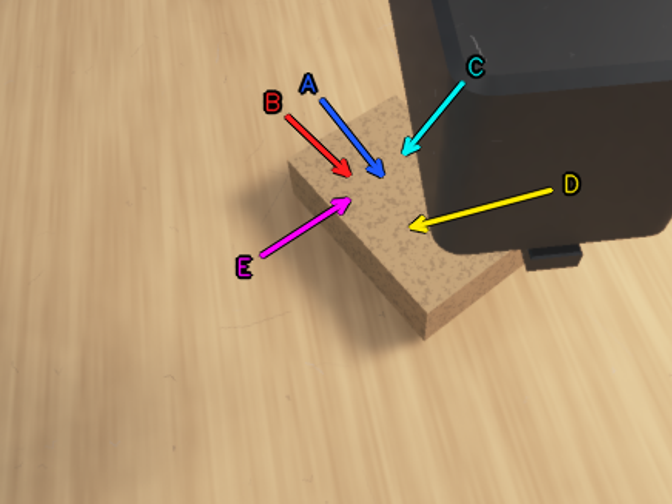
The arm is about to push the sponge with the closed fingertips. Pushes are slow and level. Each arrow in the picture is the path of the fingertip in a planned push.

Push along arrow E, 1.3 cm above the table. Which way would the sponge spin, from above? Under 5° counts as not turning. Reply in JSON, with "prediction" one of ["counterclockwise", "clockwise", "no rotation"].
{"prediction": "clockwise"}
